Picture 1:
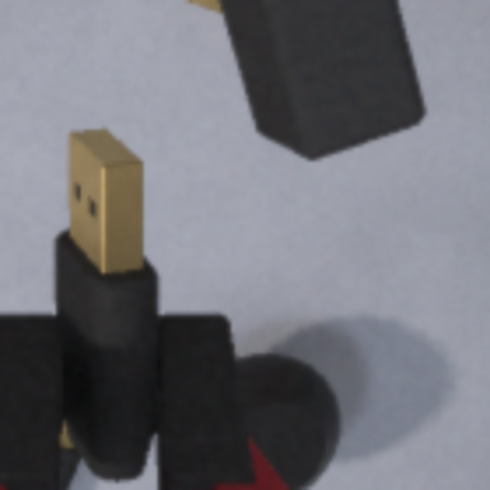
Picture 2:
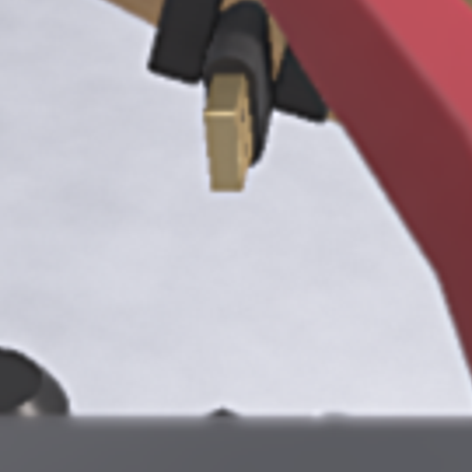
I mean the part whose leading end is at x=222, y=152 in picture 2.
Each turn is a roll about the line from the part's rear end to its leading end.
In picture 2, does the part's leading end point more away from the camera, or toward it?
Toward
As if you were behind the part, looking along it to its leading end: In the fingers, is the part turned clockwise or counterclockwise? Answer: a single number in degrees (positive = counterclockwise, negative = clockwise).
-18.8
